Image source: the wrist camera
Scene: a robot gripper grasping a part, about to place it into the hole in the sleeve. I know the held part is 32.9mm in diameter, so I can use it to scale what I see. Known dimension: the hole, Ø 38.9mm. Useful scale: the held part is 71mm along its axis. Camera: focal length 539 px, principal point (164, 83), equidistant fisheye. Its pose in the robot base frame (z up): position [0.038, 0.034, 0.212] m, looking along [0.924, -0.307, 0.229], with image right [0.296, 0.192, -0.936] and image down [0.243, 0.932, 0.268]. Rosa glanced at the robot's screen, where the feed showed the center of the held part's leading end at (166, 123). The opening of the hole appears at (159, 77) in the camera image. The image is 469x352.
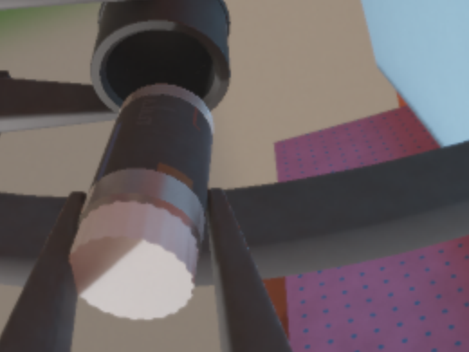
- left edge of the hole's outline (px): (105, 74)

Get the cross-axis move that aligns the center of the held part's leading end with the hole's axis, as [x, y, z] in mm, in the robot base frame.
[-7.5, -4.9, -0.4]

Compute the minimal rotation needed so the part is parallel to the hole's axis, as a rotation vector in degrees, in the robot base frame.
[-1, 0, -13]
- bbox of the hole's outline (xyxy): [105, 33, 214, 116]

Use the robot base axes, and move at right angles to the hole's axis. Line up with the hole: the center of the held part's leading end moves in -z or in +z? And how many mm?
-z, 0.4 mm
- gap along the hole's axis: 13.8 mm
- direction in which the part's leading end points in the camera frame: [0.13, -0.48, 0.87]

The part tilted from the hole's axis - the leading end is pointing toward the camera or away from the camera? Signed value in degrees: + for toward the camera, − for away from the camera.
-12.3

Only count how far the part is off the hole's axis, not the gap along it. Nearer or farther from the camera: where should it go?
nearer

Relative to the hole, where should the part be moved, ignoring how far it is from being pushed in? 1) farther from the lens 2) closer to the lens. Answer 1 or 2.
2

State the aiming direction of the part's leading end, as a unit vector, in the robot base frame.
[0.73, -0.69, -0.05]

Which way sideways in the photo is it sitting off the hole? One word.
right
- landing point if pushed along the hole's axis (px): (167, 95)
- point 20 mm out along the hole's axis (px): (156, 118)
